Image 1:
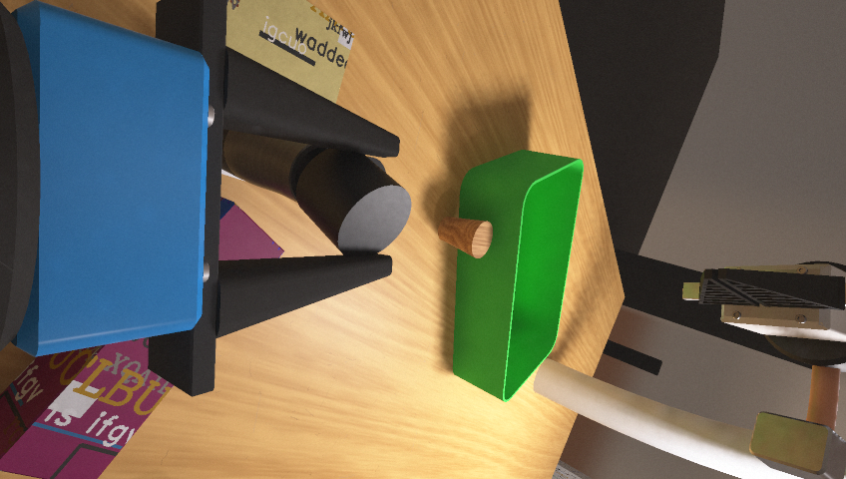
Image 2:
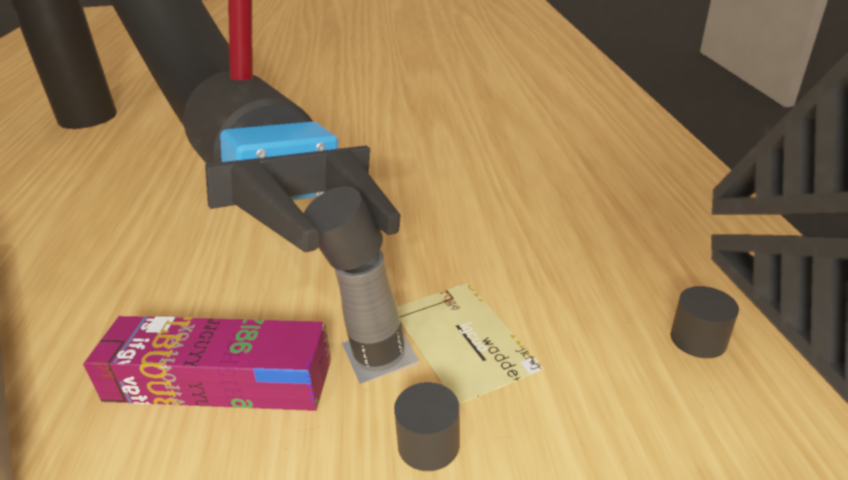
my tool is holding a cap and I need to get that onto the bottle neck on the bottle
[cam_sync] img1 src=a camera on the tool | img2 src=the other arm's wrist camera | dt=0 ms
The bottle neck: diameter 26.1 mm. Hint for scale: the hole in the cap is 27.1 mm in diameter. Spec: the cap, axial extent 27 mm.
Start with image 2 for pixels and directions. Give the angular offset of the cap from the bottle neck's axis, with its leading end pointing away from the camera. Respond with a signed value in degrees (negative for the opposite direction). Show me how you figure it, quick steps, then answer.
If it were straight, the cap would be seen about 55° from end-on
It's seen about 51° from end-on
Its rear end leans 55 - 51 = 4° toward the camera, so its leading end points away from the camera
Answer: 4

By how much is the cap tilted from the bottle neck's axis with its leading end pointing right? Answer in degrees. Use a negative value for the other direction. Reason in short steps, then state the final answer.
Leading end at (355, 247)
20 mm back along its center line: (337, 219)
If it were straight, that would be at (347, 214)
The difference has a component of 10.7 px left
At about 2.11 px/mm, that's 10.7 / 2.11 = 5.1 mm
Its rear end leans asin(5.1 / 20) = 15° that way, so its leading end points right
Answer: 15
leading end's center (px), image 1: (333, 182)
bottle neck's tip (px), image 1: (319, 175)
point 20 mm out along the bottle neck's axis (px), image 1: (354, 190)
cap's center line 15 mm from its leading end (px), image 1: (356, 204)
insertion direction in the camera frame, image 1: [-0.75, -0.35, 0.57]
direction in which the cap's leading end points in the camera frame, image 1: [-0.64, -0.58, 0.50]
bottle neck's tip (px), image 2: (358, 259)
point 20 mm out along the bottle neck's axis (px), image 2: (351, 227)
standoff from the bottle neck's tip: 8.2 mm
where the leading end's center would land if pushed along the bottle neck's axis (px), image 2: (358, 260)
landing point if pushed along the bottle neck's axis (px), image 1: (319, 176)
